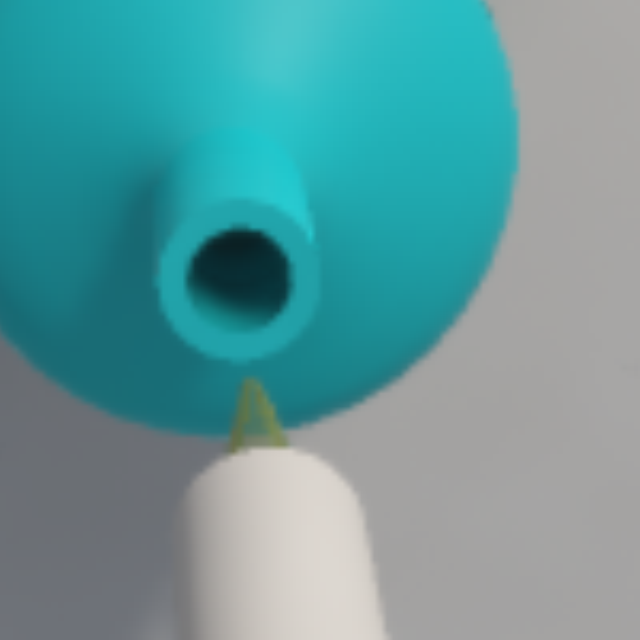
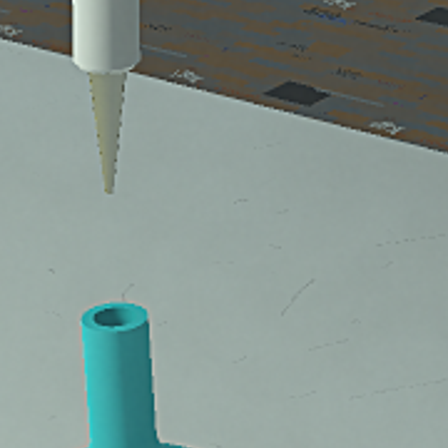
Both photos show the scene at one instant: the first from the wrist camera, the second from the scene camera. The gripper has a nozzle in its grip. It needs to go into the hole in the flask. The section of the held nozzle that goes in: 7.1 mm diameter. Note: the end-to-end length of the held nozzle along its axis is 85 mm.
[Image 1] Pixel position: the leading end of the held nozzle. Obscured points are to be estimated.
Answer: (251, 387)
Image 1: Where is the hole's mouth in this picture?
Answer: (239, 280)
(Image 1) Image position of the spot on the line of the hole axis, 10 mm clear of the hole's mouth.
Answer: (243, 316)
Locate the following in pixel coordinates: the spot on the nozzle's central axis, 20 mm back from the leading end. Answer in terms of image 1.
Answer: (264, 503)
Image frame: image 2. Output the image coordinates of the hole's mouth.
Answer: (114, 317)
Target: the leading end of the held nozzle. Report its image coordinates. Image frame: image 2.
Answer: (109, 192)
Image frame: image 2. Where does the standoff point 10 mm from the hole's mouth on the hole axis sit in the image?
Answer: (110, 267)
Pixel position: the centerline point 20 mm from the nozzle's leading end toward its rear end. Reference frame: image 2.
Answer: (107, 89)
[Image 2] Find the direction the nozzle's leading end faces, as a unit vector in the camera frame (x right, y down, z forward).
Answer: [0.02, 0.97, 0.26]
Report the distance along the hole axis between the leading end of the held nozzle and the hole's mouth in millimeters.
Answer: 24.8 mm
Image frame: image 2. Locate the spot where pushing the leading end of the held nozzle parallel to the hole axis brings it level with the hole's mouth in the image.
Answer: (118, 315)
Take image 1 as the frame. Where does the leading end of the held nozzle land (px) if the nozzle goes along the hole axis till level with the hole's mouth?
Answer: (240, 292)
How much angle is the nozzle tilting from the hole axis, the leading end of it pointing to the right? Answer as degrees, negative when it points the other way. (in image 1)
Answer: 0
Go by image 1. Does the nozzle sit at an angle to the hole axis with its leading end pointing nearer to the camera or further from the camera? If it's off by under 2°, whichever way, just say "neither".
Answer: nearer
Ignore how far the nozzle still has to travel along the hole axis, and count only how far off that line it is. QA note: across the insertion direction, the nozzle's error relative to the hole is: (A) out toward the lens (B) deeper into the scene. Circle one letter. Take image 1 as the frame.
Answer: B
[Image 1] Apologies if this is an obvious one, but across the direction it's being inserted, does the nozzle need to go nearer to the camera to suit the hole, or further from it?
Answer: nearer
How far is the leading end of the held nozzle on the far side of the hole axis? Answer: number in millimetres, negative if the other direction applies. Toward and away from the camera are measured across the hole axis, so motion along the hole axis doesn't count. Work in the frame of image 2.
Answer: 0.6
